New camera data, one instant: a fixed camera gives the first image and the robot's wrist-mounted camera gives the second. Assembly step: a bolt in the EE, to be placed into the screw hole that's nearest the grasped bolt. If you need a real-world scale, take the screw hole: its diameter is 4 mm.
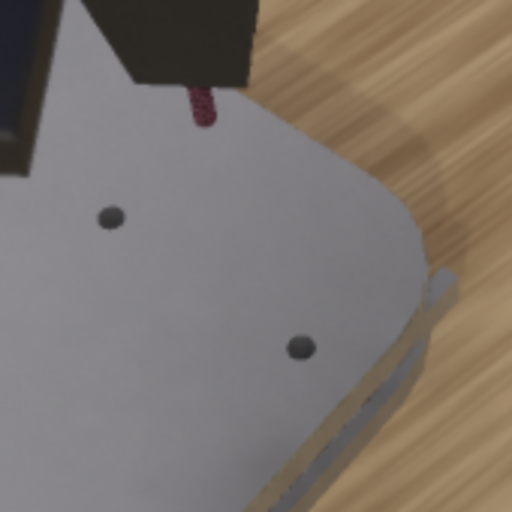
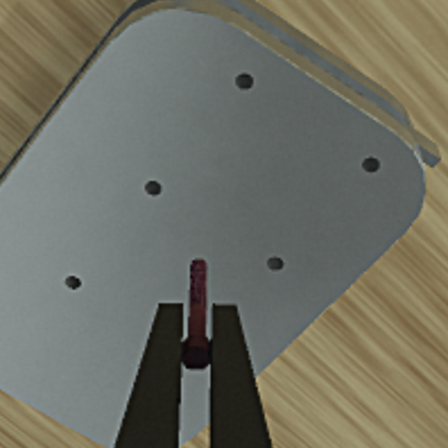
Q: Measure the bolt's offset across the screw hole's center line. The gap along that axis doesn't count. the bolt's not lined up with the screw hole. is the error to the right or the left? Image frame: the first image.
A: to the left
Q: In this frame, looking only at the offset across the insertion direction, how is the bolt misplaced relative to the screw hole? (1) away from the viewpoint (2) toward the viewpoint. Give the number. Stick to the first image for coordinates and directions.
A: 1
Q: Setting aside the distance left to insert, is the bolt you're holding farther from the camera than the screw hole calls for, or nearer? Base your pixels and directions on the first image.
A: Farther
